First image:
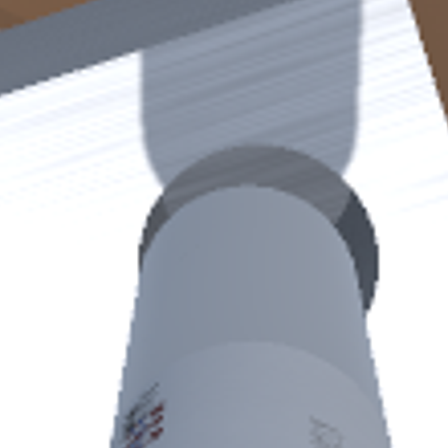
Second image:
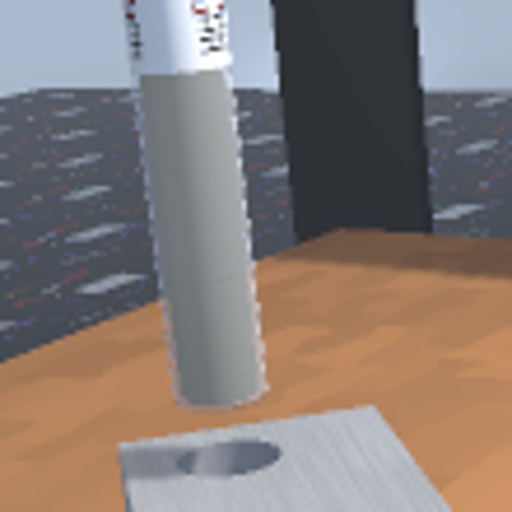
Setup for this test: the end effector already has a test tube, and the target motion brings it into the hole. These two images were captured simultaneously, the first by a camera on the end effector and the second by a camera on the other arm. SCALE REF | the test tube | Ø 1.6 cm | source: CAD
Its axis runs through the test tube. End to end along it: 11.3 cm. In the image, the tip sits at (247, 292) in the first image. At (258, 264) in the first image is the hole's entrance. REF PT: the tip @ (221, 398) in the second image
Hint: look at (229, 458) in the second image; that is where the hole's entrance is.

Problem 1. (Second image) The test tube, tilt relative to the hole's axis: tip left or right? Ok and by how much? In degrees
Right, 0.1 degrees

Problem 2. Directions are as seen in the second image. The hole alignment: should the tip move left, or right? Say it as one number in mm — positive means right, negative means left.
0.2

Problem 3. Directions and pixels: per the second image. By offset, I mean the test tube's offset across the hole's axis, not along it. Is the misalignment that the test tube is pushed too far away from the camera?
No
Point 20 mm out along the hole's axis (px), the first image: (260, 315)
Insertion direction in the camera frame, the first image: [0.00, -0.16, 0.99]
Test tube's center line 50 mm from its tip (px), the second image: (185, 107)
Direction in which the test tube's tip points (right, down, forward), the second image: [0.08, 0.94, 0.32]
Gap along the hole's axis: 11.2 mm
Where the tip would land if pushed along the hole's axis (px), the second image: (228, 459)
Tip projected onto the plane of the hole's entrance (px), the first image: (247, 264)

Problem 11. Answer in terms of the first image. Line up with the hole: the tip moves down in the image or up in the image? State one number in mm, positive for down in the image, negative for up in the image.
0.0
